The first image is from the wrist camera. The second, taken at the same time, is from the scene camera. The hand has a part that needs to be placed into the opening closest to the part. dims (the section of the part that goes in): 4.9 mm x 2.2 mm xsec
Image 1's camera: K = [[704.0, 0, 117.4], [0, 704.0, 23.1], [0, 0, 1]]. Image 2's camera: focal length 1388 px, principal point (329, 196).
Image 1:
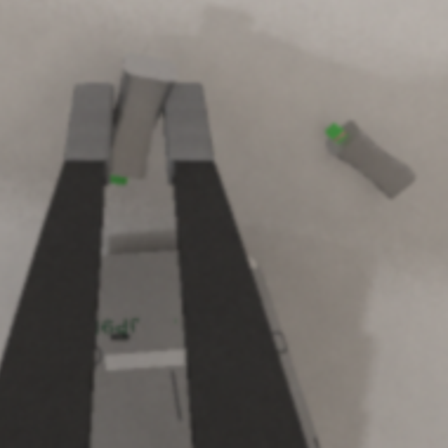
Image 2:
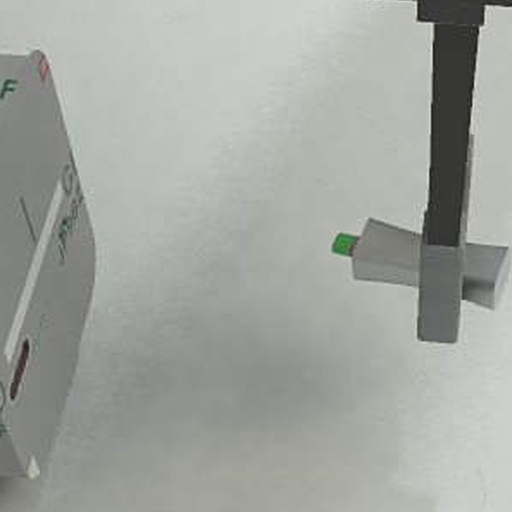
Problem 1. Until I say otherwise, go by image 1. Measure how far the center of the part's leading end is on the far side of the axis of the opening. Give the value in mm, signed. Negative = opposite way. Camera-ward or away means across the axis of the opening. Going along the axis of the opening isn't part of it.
-3
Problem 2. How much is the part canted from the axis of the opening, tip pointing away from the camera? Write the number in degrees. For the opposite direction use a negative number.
+5
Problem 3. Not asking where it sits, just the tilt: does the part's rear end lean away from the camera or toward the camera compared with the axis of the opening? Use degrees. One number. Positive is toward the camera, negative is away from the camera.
+5
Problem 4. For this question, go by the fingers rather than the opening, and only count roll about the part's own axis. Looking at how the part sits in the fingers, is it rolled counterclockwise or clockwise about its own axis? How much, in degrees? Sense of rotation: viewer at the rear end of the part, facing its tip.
clockwise, 1°
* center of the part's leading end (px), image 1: (116, 182)
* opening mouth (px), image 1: (120, 336)
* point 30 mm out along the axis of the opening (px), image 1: (118, 259)
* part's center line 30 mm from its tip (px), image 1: (144, 87)
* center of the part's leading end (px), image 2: (335, 242)
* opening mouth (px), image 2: (63, 227)
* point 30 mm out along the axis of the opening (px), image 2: (200, 239)
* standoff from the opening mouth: 59 mm
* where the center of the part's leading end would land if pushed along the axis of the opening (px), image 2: (60, 219)
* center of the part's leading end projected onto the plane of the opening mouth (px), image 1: (120, 344)
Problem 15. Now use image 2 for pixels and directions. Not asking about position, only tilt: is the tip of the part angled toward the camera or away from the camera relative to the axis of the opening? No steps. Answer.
away
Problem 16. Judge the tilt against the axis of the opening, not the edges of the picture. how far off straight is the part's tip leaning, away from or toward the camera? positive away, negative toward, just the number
+12°
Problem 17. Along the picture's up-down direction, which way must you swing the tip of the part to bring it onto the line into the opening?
Downward
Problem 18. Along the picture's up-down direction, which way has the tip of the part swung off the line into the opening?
Upward
